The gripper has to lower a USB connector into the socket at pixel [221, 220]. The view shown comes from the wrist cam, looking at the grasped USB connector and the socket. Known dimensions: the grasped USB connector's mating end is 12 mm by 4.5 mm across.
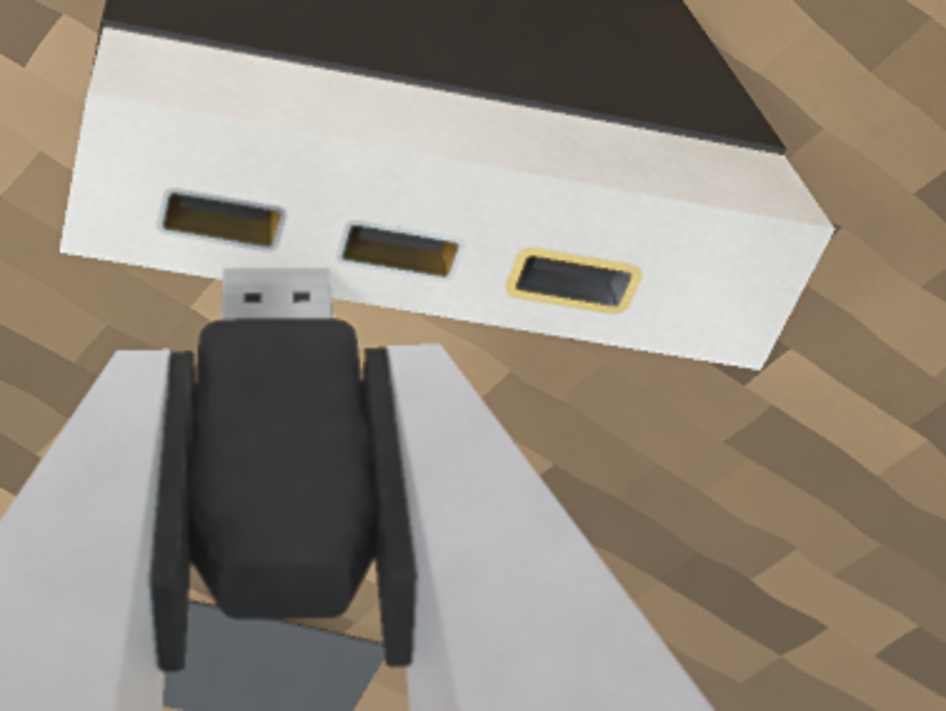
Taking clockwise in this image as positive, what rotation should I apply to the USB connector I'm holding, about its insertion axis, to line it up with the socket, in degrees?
+13°
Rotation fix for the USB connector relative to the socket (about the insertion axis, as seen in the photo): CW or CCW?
CW
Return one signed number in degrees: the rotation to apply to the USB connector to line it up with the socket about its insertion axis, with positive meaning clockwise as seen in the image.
13
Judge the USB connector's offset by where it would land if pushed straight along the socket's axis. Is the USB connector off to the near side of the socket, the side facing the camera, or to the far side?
far
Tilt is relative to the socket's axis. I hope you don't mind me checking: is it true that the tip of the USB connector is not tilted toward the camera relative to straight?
Yes
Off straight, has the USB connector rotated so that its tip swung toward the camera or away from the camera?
Away from the camera
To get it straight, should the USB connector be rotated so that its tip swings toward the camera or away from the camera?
Toward the camera
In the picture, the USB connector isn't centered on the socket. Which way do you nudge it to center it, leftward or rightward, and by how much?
Leftward, 6.2 mm
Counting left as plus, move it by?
6.2 mm
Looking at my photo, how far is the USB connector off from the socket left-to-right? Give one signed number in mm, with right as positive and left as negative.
+6.2 mm
